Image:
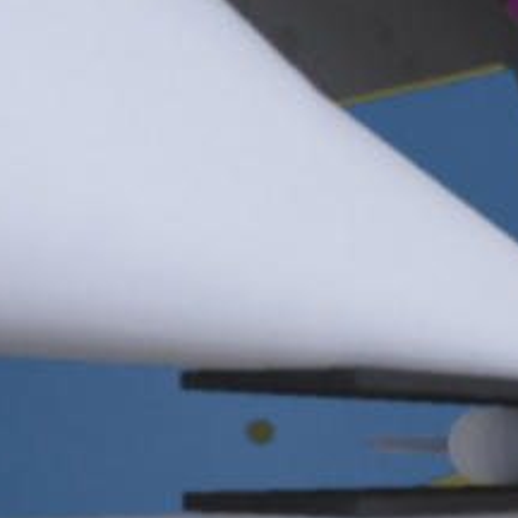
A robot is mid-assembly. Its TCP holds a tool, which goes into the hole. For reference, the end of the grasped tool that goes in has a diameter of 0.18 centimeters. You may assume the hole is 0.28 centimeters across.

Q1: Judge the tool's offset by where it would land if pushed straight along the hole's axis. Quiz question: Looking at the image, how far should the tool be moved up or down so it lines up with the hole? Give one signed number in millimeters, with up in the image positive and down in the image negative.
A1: +1 mm
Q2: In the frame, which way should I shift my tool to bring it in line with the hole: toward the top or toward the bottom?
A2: top
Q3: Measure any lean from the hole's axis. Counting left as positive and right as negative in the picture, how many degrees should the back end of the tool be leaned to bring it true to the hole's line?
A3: 14°
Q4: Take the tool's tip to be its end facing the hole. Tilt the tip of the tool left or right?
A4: Right
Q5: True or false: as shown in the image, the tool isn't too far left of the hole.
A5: True
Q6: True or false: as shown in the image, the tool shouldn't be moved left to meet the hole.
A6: False
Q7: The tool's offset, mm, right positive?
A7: 10 mm
